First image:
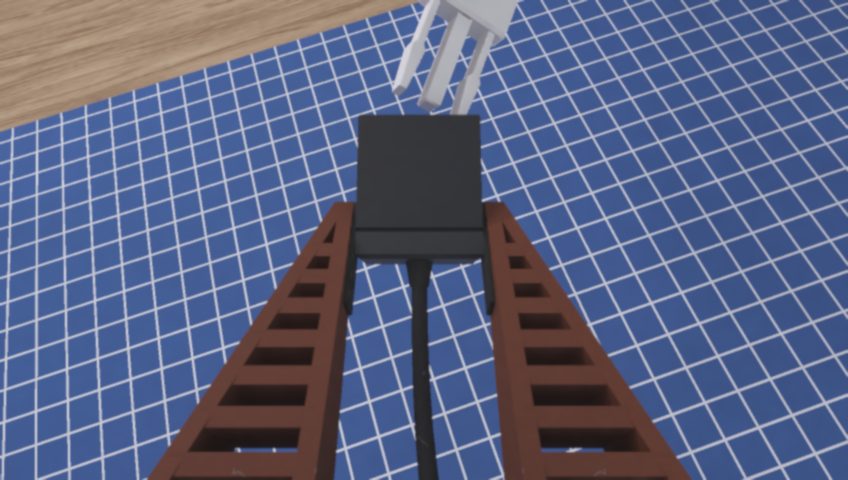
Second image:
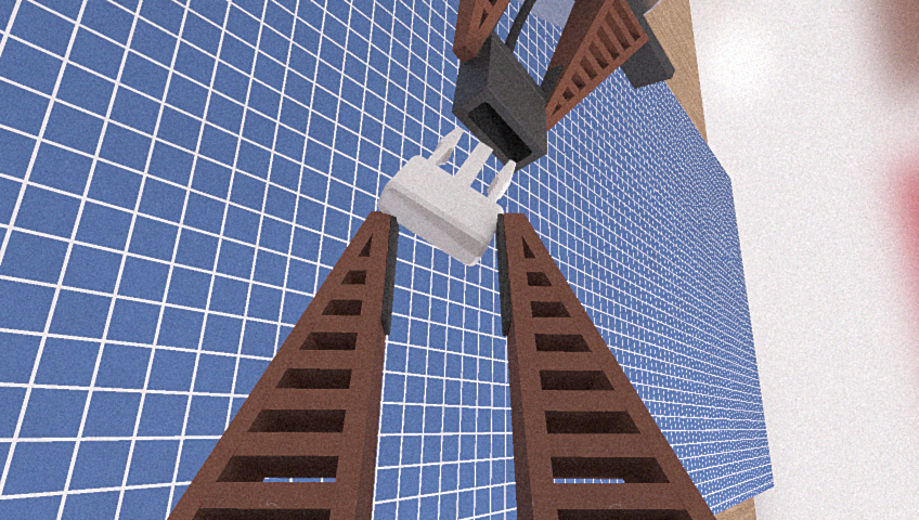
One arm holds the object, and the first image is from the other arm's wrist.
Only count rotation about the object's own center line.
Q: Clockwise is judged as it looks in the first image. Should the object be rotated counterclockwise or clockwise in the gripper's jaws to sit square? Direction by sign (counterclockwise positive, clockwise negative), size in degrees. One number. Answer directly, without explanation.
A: -26
